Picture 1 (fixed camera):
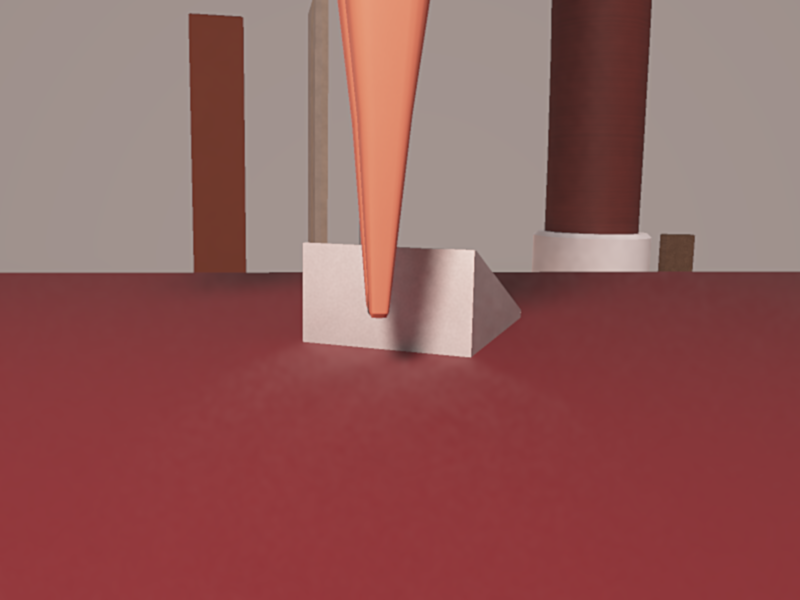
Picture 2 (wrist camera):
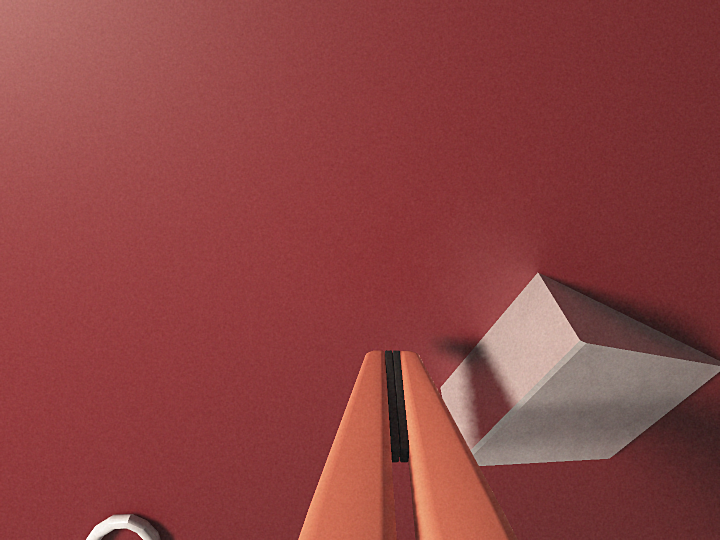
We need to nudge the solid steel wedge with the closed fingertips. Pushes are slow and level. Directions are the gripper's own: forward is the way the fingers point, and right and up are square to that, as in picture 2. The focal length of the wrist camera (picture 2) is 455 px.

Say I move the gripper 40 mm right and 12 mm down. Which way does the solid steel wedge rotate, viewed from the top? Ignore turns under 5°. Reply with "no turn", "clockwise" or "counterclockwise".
no turn

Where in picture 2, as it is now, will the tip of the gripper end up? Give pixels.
(518, 387)

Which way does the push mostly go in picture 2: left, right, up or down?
right

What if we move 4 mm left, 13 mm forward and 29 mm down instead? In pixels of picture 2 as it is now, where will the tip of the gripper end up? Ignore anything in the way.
(375, 393)

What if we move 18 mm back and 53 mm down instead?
(387, 514)
